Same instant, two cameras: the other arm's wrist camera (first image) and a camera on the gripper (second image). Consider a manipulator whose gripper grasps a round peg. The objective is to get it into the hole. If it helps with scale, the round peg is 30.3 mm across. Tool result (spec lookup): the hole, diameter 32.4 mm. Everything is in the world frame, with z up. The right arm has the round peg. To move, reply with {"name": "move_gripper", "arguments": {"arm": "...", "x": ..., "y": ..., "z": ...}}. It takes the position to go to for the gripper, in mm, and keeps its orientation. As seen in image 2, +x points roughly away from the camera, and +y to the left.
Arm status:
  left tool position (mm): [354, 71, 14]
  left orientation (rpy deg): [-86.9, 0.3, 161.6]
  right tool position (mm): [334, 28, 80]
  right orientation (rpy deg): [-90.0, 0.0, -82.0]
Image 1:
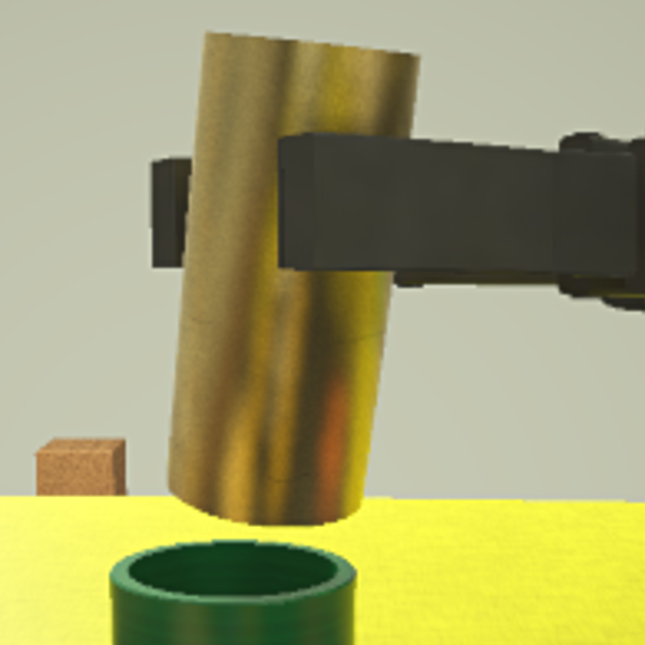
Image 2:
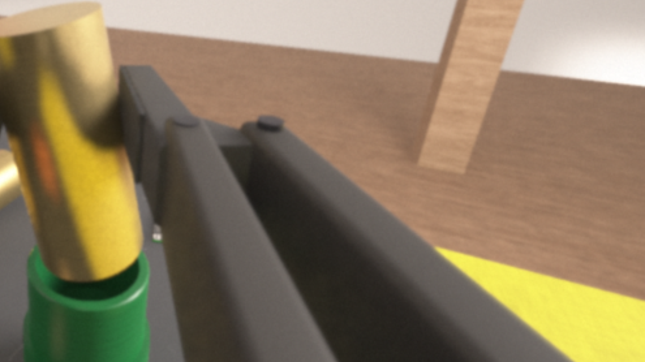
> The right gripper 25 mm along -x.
{"name": "move_gripper", "arguments": {"arm": "right", "x": 309, "y": 28, "z": 80}}
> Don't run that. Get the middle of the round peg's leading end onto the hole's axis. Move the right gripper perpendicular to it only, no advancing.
{"name": "move_gripper", "arguments": {"arm": "right", "x": 340, "y": 29, "z": 80}}
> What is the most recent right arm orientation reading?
[-90.0, 0.0, -82.0]
